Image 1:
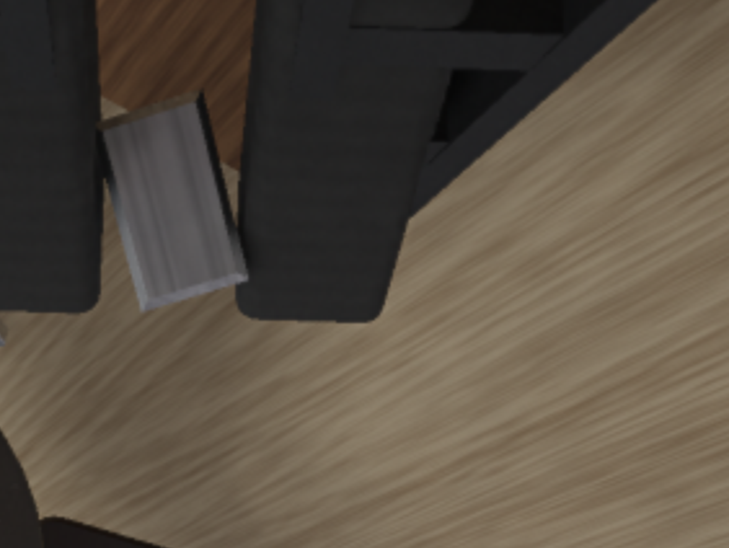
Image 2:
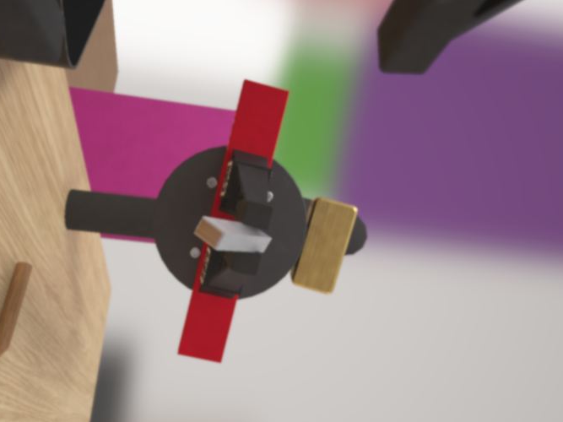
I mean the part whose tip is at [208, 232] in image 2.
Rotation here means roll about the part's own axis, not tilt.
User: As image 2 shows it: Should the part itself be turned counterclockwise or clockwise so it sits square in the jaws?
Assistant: Counterclockwise
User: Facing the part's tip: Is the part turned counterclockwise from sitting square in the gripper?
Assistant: No
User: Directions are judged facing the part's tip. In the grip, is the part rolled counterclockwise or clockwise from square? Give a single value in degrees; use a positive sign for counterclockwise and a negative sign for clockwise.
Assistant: -18
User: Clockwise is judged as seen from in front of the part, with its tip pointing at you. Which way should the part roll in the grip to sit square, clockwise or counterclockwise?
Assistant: Counterclockwise
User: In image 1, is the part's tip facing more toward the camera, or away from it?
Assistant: Away
